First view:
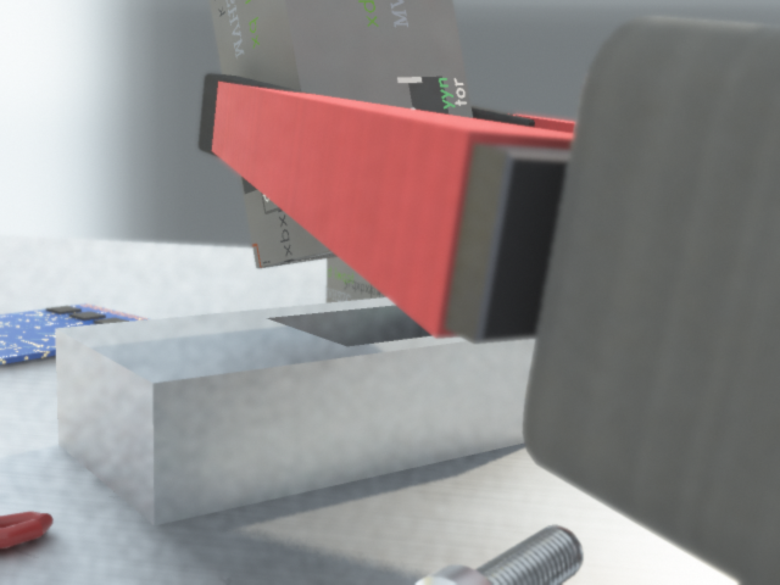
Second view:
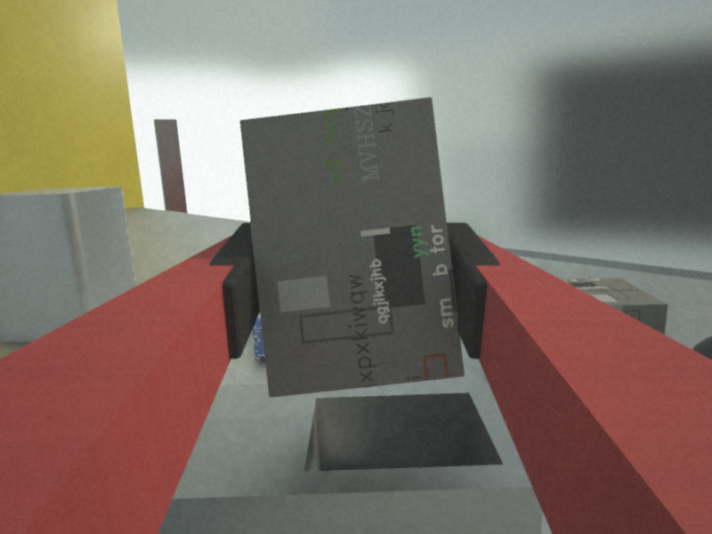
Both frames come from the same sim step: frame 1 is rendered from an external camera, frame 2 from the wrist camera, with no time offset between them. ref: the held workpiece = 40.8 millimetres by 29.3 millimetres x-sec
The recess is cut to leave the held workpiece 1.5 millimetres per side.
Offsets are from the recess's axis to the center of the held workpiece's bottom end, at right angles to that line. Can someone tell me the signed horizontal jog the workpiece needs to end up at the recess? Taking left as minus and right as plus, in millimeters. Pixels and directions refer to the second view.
+7.2 mm
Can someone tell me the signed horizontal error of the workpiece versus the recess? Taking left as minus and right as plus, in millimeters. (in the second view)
-7.2 mm
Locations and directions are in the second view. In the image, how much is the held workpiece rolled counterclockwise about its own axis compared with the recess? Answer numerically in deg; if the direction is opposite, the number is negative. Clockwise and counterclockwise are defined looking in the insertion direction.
0
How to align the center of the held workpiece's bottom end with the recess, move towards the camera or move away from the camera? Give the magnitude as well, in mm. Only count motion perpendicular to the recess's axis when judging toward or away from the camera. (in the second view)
away, 4.0 mm
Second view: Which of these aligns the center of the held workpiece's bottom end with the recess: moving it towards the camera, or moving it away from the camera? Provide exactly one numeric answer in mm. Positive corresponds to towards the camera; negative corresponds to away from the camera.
-4.0
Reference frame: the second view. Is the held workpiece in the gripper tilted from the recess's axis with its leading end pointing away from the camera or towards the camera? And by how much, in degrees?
towards, 14 degrees
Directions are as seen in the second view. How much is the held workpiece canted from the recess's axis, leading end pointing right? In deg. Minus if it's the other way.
5
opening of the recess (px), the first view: [389, 321]
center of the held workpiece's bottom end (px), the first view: [374, 248]
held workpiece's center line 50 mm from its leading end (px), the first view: [333, 13]
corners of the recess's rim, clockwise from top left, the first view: [265, 318], [422, 302], [513, 325], [347, 346]
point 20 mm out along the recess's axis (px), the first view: [392, 231]
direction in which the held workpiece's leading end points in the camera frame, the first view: [0.17, 0.99, 0.01]
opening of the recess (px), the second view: [397, 426]
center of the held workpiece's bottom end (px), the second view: [366, 372]
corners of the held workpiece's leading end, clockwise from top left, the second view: [291, 369], [441, 352], [464, 377], [269, 398]
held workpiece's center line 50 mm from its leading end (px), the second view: [343, 165]
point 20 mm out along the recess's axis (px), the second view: [395, 353]
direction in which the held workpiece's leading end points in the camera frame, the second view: [0.11, 0.99, -0.02]
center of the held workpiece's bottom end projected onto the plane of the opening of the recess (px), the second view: [368, 436]
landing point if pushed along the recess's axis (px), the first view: [371, 328]
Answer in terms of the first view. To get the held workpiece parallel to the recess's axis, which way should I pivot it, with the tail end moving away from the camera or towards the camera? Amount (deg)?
towards, 9 degrees
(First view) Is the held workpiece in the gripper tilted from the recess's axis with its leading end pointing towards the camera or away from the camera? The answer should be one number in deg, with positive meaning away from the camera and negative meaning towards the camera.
-9
